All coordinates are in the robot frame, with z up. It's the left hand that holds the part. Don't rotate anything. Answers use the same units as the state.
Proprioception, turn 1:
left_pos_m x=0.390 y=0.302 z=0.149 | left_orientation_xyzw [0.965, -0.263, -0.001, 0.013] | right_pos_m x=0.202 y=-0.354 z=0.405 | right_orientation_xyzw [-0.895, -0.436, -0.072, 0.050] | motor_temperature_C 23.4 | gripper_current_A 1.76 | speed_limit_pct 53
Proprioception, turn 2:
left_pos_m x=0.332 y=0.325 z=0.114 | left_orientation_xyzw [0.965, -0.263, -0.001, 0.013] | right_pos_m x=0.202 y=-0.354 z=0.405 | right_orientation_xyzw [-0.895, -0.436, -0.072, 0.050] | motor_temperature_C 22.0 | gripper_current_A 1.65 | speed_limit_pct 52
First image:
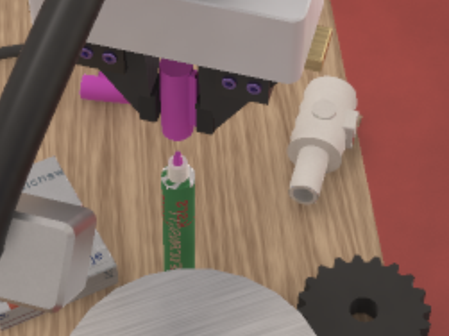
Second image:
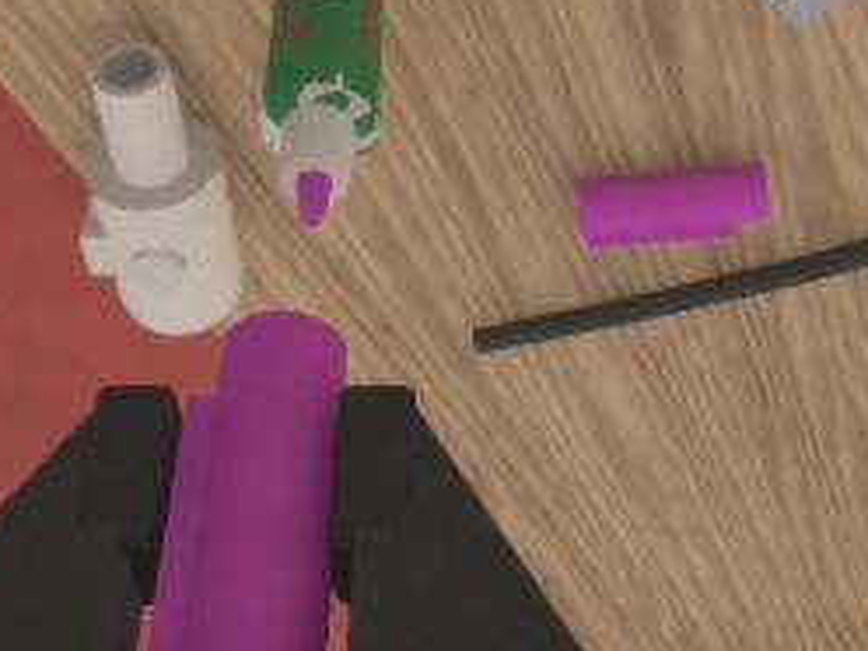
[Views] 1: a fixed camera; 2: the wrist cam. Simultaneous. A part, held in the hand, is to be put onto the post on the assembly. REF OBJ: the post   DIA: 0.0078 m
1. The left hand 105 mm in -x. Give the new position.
x=0.227 y=0.325 z=0.114
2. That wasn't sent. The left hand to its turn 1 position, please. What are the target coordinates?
x=0.390 y=0.302 z=0.149
